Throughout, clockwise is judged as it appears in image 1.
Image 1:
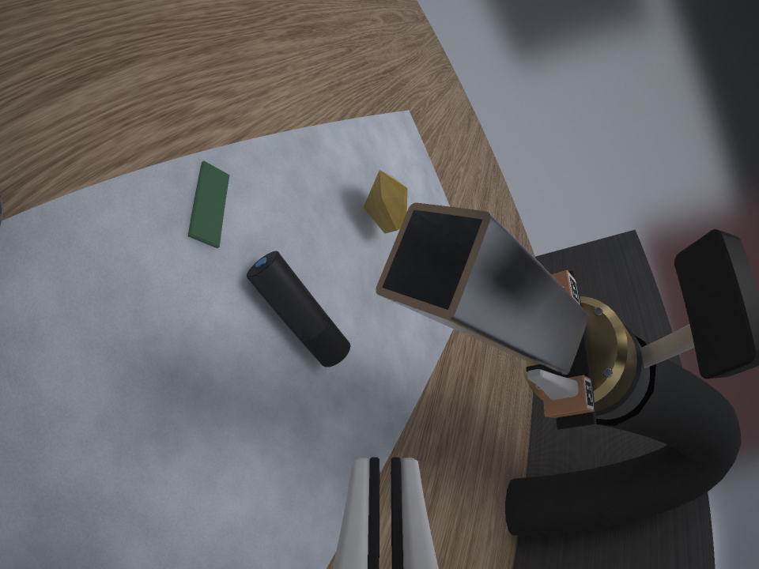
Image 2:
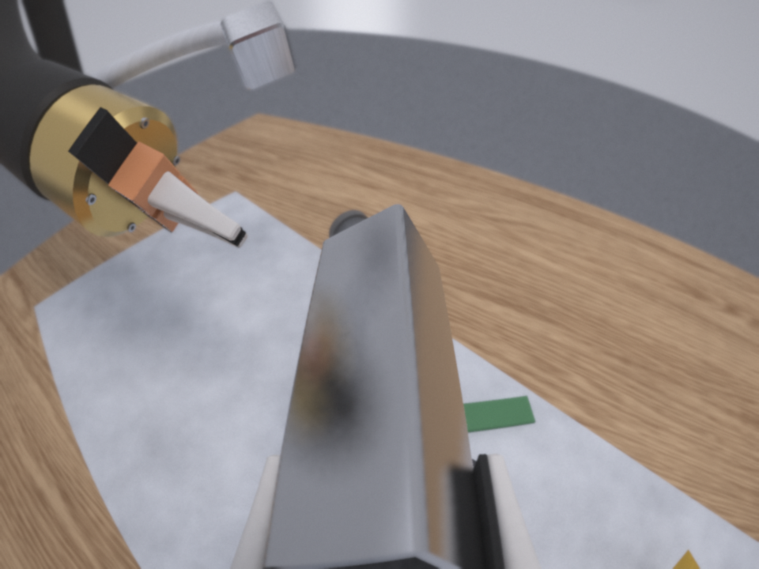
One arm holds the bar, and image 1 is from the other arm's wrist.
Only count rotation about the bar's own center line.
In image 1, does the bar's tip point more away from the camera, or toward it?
toward

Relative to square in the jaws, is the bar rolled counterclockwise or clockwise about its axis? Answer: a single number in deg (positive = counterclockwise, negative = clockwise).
-29
